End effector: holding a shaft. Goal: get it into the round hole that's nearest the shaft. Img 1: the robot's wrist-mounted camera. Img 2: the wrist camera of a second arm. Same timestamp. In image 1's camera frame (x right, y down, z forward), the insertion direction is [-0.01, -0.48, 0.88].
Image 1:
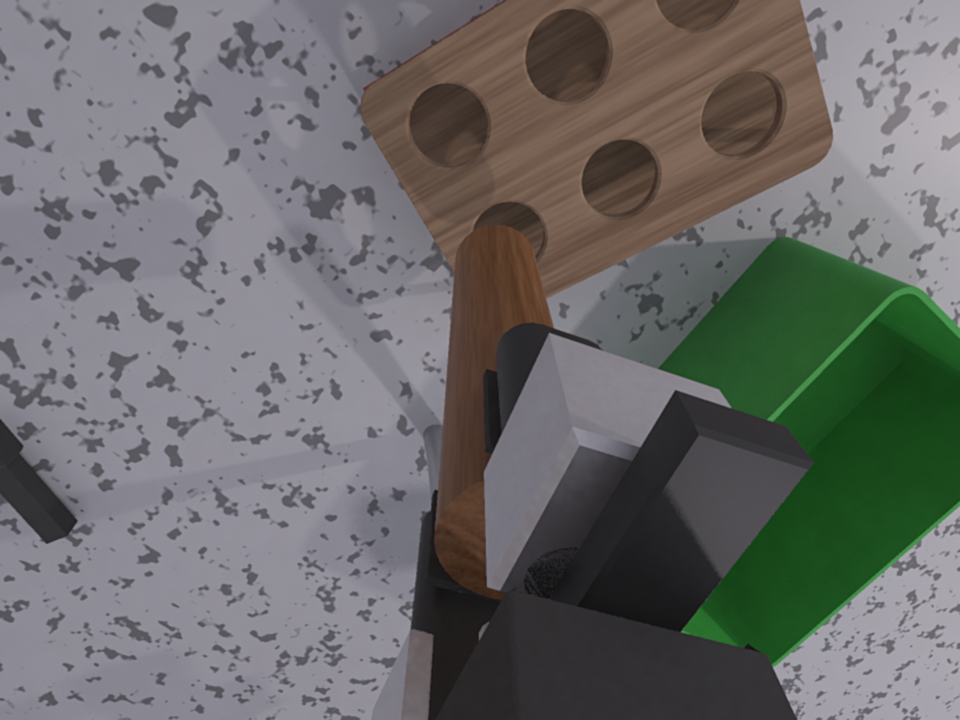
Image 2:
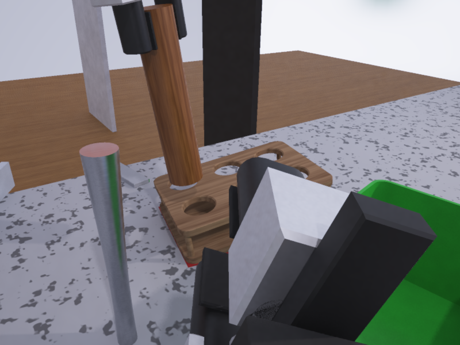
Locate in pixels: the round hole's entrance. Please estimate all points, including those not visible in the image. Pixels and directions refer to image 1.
(508, 238)
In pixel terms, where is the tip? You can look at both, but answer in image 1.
(495, 264)
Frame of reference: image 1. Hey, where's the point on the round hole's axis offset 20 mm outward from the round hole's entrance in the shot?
(511, 256)
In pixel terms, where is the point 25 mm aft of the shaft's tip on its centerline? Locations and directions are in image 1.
(497, 292)
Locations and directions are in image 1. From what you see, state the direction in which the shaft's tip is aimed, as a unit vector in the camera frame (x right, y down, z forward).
[-0.01, -0.48, 0.88]
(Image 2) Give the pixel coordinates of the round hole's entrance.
(198, 204)
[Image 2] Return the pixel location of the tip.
(186, 177)
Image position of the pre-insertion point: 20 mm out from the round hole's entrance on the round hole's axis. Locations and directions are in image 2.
(194, 184)
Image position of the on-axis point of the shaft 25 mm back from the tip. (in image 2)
(180, 149)
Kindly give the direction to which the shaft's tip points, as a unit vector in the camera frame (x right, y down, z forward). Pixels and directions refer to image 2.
[0.12, 0.86, 0.49]
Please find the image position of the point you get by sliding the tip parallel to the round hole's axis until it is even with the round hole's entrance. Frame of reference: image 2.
(191, 205)
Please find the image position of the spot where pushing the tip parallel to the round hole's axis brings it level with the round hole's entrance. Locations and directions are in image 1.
(492, 239)
